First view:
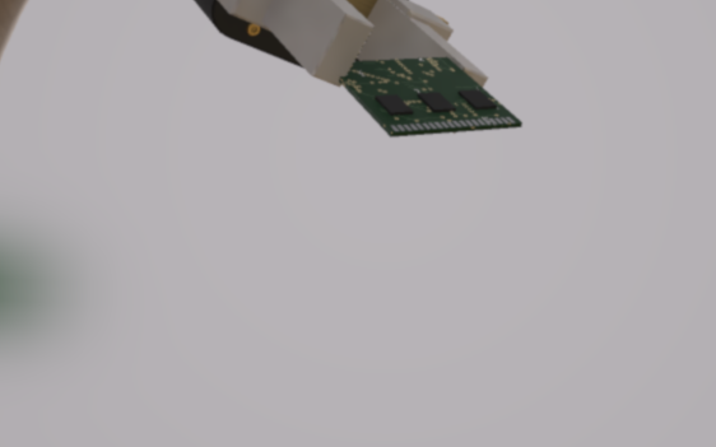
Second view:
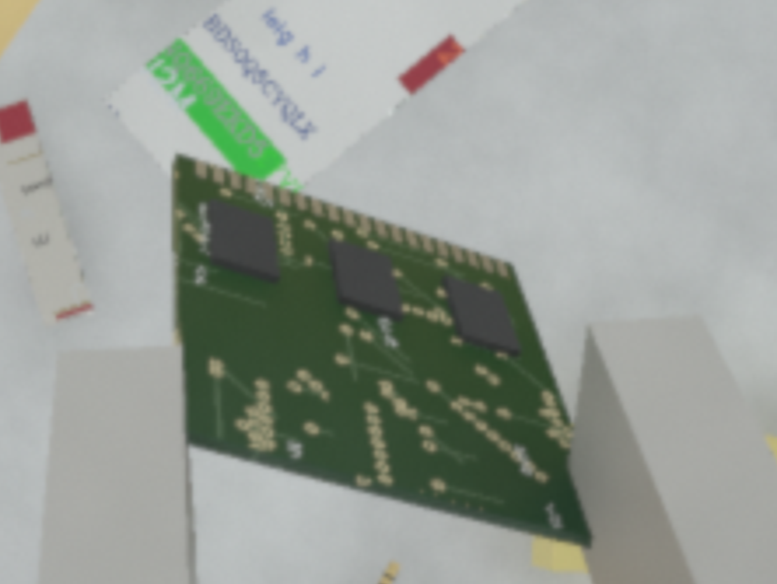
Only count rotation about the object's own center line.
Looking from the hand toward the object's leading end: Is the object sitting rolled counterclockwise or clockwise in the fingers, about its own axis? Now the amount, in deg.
24 deg clockwise
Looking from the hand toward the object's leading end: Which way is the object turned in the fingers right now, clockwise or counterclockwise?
Clockwise
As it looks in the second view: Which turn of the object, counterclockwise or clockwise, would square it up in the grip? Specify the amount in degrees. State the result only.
24 deg counterclockwise
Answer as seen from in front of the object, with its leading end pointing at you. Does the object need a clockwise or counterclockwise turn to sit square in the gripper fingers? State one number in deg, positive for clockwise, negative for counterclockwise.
24
